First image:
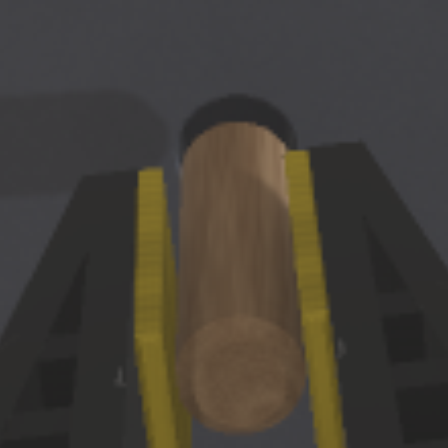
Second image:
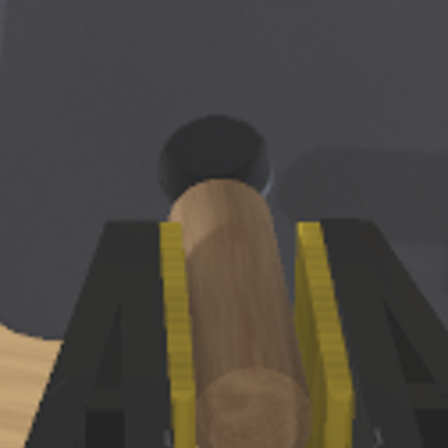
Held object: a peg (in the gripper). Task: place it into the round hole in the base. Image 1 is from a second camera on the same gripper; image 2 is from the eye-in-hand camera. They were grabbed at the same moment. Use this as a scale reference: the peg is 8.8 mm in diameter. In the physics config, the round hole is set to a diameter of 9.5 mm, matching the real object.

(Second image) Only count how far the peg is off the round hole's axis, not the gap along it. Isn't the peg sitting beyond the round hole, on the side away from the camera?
Yes
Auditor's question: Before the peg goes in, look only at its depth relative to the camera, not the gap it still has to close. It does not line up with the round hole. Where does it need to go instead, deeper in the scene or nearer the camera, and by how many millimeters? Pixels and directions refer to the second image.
Nearer the camera, 2 mm
